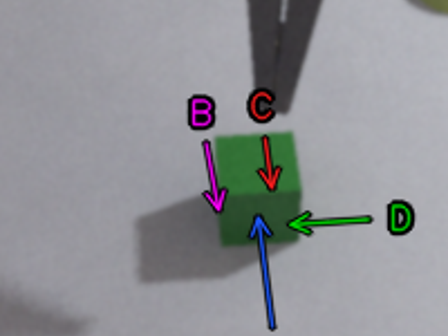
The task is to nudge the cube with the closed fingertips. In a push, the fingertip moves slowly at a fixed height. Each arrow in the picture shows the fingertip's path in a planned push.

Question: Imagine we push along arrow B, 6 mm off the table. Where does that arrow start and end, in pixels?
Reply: From (206, 143) to (218, 209)

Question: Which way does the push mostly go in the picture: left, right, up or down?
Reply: down

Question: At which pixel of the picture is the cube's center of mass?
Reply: (257, 189)

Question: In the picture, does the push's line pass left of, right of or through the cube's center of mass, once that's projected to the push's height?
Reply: Left of it

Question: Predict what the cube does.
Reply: It slides, and turns counterclockwise by about 35° (seen from above).
